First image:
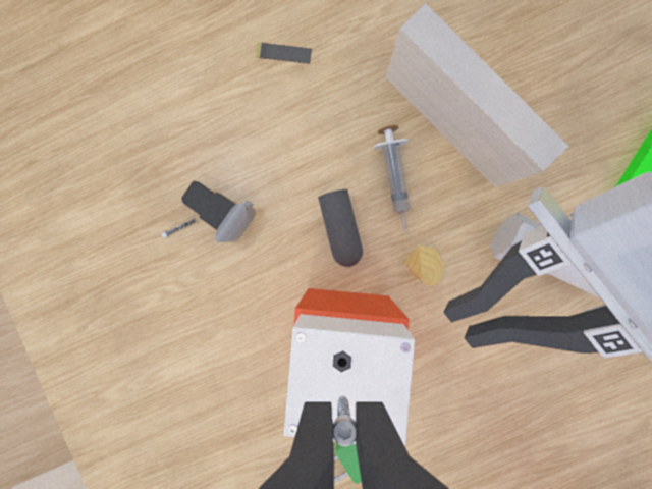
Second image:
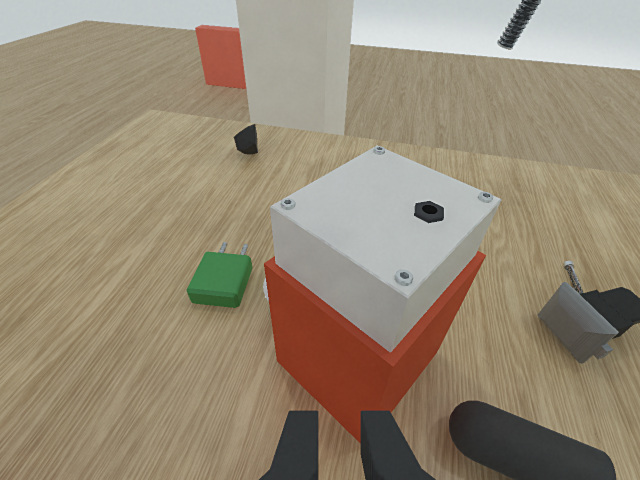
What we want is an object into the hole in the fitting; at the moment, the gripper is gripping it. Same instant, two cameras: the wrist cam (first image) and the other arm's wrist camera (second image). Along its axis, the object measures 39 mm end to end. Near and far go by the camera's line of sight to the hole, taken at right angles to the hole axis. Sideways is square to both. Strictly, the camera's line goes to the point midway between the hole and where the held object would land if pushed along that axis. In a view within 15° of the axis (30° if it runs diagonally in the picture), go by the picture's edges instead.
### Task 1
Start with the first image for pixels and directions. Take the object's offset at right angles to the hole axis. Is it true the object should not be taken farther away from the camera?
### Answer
No
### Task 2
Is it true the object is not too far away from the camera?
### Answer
Yes
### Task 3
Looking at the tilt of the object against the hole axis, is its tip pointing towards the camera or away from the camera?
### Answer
away
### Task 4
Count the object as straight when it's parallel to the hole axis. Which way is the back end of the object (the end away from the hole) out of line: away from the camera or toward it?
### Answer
Toward it
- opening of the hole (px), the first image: (342, 362)
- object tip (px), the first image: (343, 401)
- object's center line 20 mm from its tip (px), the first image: (343, 415)
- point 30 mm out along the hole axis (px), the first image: (342, 383)
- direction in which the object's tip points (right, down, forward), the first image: [0.04, 0.23, 0.97]
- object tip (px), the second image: (504, 46)
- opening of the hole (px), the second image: (429, 209)
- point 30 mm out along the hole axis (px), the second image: (450, 142)
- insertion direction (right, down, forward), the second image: [-0.02, 0.73, 0.69]
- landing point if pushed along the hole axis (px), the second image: (445, 215)
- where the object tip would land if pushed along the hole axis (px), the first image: (341, 351)
